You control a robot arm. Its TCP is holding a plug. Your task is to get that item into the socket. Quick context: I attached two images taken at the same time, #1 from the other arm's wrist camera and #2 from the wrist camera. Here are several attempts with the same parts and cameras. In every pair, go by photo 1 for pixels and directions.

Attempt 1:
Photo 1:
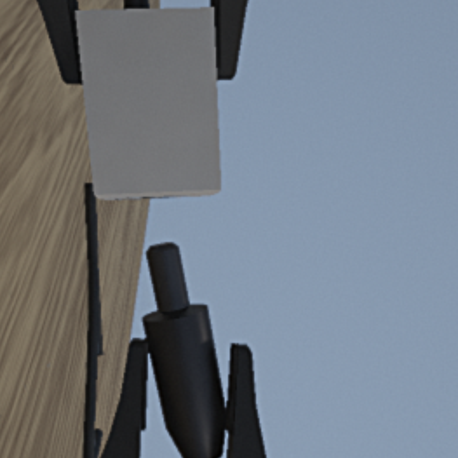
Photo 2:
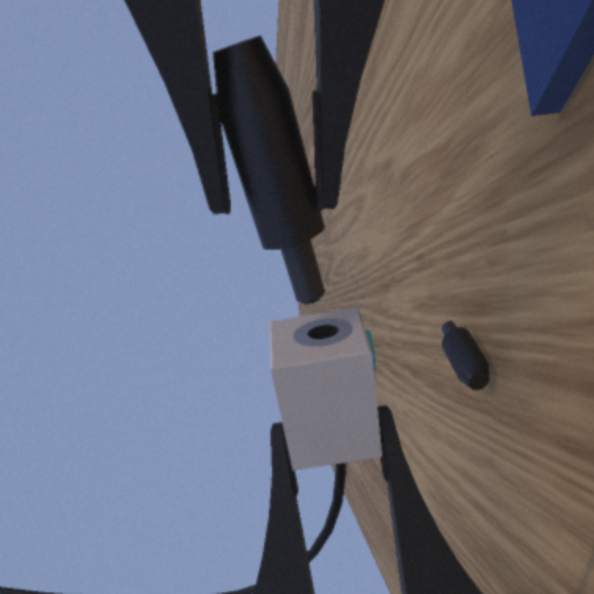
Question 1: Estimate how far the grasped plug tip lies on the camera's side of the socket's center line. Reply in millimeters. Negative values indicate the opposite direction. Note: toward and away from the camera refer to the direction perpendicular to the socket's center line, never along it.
1.4
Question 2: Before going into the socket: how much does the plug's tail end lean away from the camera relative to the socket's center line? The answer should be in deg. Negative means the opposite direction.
3
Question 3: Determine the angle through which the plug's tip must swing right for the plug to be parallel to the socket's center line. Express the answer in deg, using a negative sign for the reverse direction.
7
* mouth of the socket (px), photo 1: [150, 197]

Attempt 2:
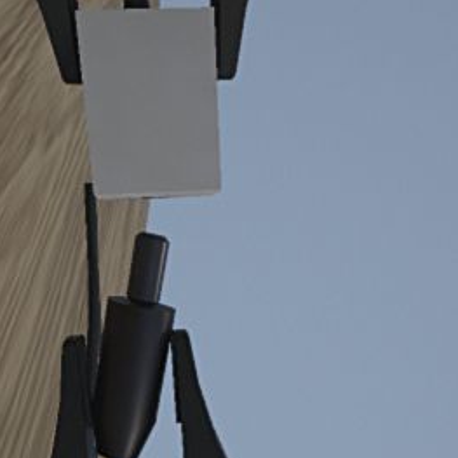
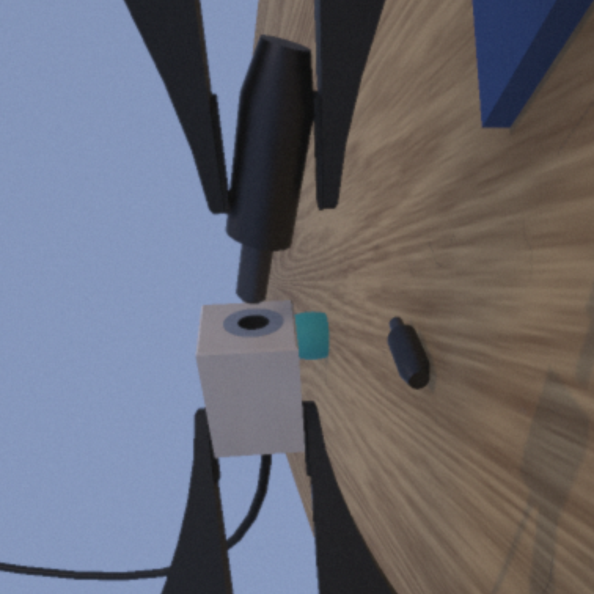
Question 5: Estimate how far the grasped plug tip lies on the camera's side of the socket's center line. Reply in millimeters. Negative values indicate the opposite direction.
2.0
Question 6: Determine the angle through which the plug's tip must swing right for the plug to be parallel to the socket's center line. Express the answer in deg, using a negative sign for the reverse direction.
-14
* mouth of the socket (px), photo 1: [150, 197]
